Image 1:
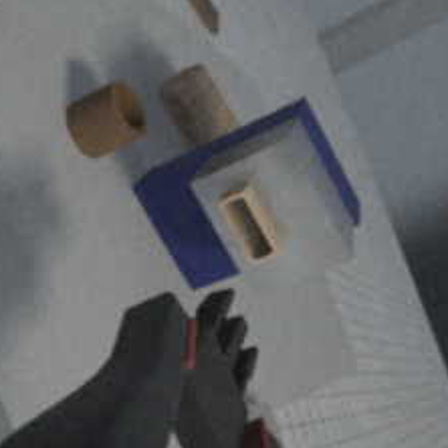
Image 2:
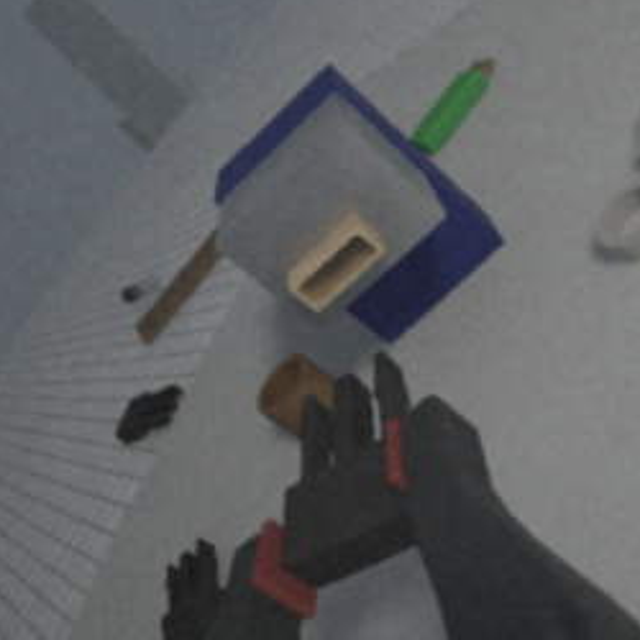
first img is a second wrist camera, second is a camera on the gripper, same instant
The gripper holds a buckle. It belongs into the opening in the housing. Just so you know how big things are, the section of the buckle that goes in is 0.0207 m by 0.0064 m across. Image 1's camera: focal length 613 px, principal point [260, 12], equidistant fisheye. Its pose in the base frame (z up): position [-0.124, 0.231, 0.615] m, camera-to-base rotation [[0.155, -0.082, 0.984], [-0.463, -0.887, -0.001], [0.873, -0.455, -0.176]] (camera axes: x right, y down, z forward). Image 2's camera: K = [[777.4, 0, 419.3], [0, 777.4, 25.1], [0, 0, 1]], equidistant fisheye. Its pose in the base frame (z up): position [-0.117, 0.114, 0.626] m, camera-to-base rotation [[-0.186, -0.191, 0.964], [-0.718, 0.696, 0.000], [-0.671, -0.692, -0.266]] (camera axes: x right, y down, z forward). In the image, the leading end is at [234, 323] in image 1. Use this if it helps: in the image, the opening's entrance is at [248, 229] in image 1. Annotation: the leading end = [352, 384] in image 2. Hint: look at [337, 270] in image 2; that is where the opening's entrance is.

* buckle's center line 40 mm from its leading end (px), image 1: [189, 419]
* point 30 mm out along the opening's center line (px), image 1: [229, 273]
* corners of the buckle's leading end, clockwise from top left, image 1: [207, 293], [232, 287], [259, 352], [235, 357]
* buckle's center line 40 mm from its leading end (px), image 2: [360, 550]
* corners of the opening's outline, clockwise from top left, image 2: [295, 289], [357, 232], [379, 251], [317, 306]
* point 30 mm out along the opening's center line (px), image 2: [349, 336]
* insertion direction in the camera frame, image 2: [-0.19, -0.19, 0.96]
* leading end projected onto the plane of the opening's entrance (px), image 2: [327, 250]
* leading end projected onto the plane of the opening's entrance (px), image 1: [267, 229]

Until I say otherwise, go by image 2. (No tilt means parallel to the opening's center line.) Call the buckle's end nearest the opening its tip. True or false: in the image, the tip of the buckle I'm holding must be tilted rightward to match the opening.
False

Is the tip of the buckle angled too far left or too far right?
Too far right

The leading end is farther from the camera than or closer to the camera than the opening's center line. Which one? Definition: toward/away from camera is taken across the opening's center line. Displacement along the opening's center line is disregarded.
closer

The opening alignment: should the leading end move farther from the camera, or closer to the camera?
farther

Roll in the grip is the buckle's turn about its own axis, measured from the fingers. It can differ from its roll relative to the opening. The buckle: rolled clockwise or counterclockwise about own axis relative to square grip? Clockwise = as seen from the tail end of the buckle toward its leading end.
clockwise

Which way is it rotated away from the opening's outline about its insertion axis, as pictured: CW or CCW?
CW

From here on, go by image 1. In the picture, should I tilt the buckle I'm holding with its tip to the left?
Yes

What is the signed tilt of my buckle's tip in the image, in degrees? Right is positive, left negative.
2.2°

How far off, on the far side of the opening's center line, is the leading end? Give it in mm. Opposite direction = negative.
-2.4

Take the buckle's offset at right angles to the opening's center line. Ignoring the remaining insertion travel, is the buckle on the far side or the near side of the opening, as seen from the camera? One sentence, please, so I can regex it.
It is on the near side.
